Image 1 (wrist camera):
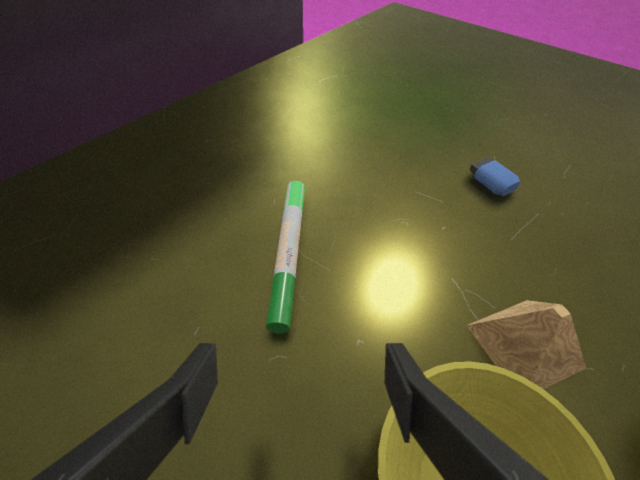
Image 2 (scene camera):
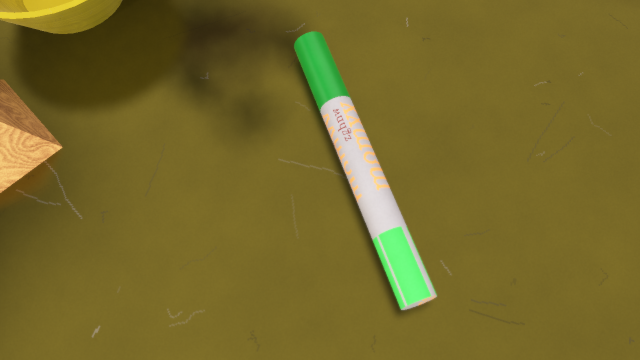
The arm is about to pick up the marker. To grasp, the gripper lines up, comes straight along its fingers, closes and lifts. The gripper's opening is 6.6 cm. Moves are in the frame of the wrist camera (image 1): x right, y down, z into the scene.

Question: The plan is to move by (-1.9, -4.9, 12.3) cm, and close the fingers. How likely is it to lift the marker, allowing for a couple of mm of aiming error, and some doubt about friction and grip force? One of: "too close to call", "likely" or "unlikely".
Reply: unlikely

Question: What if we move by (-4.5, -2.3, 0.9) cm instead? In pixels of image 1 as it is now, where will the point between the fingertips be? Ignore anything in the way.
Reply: (195, 300)

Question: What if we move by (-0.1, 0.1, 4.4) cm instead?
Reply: (303, 336)
